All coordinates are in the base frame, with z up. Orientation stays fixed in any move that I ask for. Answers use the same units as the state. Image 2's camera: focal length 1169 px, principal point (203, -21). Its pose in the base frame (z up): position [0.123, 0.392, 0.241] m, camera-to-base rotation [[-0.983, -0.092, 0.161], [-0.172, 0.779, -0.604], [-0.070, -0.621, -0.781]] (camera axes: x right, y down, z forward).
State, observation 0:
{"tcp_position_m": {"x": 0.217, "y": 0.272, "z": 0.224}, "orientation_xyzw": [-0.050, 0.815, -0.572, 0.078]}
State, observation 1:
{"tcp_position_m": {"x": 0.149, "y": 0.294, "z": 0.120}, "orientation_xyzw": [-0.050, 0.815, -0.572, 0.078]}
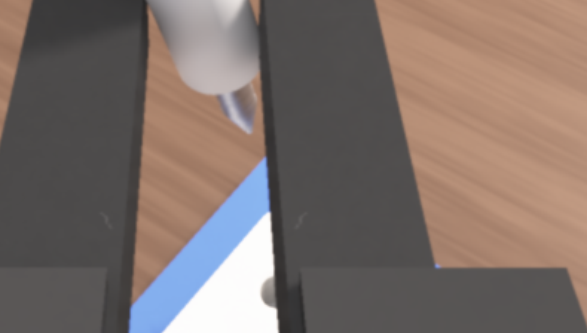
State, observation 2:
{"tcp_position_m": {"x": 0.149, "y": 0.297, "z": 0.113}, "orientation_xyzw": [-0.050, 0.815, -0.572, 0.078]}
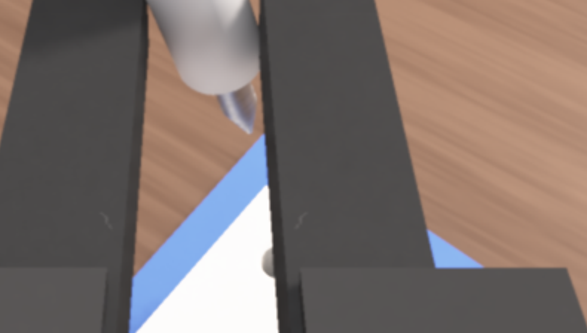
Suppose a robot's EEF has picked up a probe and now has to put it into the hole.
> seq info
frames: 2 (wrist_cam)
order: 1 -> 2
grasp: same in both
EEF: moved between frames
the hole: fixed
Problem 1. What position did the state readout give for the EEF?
{"x": 0.149, "y": 0.297, "z": 0.113}
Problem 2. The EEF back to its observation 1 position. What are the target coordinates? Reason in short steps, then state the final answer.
Now at {"x": 0.149, "y": 0.297, "z": 0.113}
Move by {"x": 0.000, "y": -0.003, "z": 0.007}
x: 0.149 + 0.000 = 0.149
y: 0.297 - 0.003 = 0.294
z: 0.113 + 0.007 = 0.120
Answer: {"x": 0.149, "y": 0.294, "z": 0.120}
